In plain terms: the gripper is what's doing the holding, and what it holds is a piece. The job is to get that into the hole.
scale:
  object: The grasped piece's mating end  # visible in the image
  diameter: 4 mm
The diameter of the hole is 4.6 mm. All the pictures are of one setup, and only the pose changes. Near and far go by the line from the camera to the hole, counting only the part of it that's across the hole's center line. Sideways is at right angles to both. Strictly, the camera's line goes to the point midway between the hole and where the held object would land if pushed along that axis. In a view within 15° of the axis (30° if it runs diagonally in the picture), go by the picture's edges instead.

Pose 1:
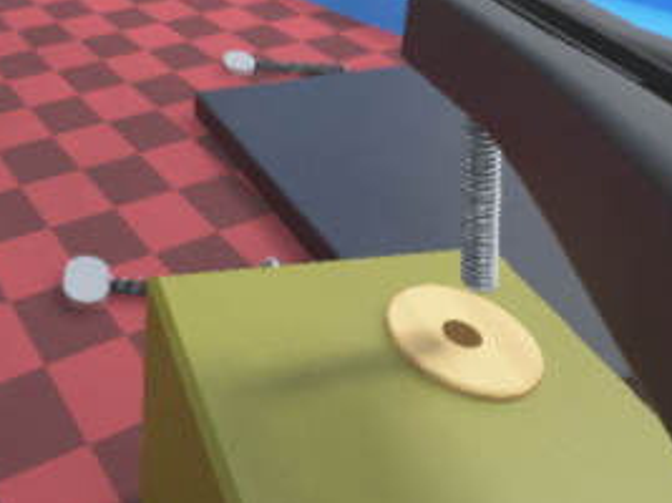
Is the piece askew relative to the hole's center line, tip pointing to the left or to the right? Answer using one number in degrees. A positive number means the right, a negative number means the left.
+6
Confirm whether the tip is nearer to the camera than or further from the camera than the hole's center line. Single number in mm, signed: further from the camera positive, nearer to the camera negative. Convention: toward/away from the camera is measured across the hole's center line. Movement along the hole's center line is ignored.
+1
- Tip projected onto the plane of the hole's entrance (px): [470, 329]

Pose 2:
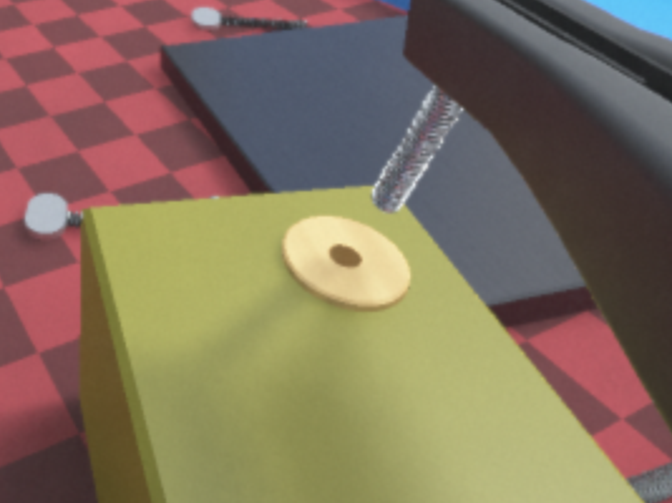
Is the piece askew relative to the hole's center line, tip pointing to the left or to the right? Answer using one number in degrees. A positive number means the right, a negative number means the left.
-11
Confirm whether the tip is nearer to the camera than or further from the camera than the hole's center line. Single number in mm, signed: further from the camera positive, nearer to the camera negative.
+3
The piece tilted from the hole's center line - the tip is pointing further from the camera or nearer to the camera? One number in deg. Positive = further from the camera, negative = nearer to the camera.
+19
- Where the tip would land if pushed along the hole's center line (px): [376, 252]

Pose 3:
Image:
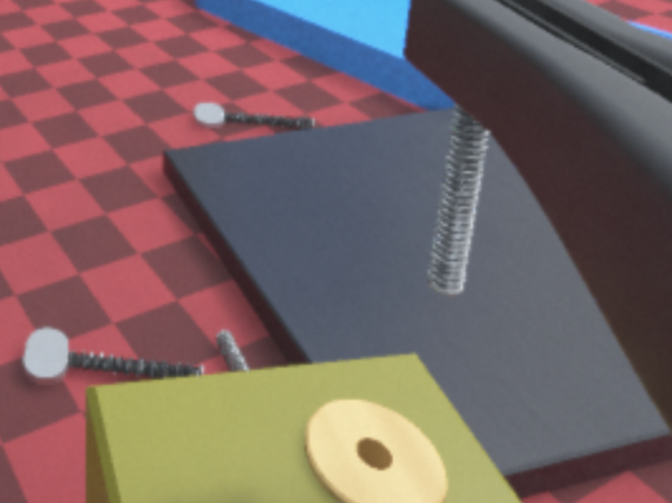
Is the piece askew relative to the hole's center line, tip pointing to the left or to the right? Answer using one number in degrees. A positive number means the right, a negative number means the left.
0
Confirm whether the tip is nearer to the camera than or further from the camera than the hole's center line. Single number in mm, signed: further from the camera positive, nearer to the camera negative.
+3
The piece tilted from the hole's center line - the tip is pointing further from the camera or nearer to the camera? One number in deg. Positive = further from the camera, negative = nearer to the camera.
0
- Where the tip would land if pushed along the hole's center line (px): [417, 450]

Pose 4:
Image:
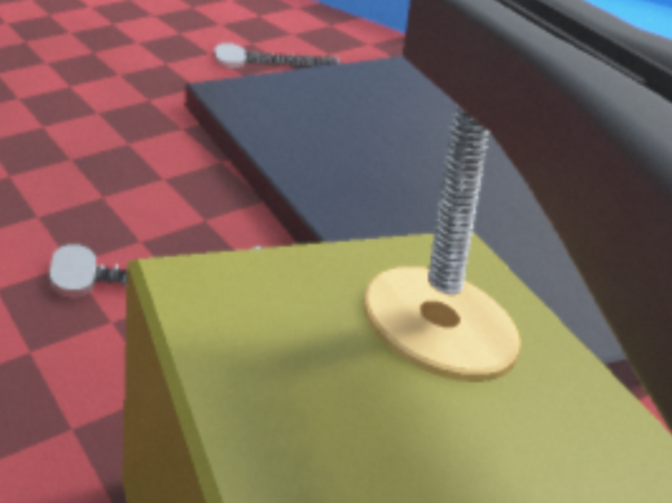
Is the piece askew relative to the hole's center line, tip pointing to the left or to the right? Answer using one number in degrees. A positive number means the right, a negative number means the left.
0
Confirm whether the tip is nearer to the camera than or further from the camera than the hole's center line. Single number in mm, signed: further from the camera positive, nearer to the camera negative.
0
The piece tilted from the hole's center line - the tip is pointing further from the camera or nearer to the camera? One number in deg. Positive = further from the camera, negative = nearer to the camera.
0
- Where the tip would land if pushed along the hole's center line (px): [439, 313]

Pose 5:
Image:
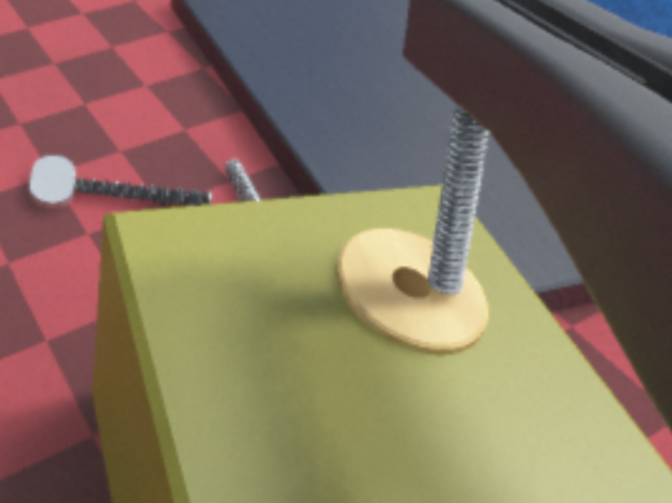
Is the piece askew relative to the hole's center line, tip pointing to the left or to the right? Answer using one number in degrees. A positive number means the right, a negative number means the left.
+7
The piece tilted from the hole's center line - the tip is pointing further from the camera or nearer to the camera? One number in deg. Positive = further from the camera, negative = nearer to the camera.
-8
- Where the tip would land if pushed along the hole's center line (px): [442, 290]

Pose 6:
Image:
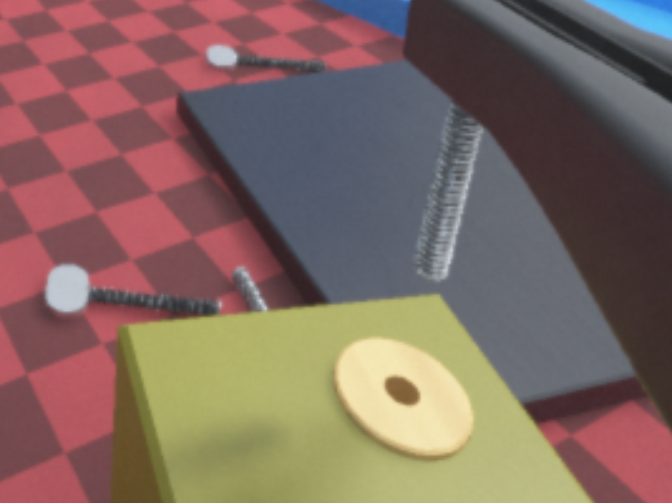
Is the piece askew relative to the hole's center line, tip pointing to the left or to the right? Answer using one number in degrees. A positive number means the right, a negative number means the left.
0
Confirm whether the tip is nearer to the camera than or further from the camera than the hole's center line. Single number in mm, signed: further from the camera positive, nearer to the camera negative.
0
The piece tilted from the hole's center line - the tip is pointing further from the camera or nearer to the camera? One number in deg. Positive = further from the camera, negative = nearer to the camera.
0
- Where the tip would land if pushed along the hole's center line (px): [402, 389]
